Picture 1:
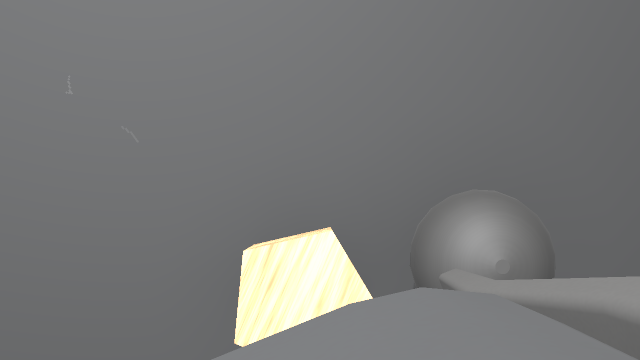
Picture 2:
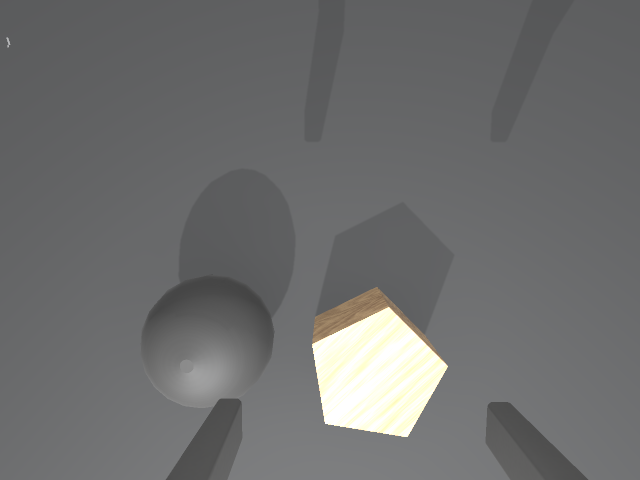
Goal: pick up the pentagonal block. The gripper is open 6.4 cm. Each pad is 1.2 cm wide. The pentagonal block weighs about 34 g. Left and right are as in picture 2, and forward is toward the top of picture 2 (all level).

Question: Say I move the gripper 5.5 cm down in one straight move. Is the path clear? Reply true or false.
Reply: false
